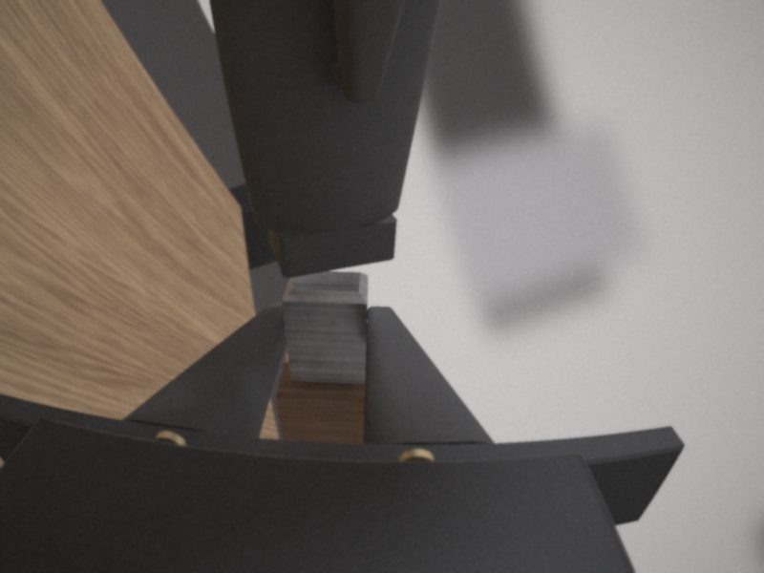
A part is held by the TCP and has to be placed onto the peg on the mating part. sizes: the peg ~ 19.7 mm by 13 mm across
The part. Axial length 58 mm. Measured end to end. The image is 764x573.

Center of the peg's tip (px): x=326, y=280
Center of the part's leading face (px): x=329, y=248
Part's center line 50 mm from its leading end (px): x=330, y=30
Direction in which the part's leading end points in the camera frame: [-0.04, 0.83, 0.56]
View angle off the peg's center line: 59°
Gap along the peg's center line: 6.4 mm
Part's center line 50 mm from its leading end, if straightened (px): x=329, y=30
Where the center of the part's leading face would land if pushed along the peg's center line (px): x=329, y=272

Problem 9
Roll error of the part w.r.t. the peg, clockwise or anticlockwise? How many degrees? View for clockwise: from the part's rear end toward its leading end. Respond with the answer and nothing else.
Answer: Anticlockwise, 22°

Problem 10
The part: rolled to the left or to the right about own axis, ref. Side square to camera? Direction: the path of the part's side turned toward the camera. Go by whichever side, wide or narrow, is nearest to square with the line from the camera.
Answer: Right

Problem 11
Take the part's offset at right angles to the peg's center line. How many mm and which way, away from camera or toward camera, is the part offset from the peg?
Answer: 4.0 mm away from the camera.

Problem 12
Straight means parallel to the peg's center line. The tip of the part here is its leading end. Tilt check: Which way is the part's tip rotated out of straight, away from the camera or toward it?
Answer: The tip is rotated 3° away from the camera.

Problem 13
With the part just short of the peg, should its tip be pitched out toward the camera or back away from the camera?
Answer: Out toward the camera

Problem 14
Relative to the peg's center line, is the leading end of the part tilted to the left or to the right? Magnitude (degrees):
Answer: 0°

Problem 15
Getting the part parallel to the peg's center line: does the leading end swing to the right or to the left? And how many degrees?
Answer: 0°
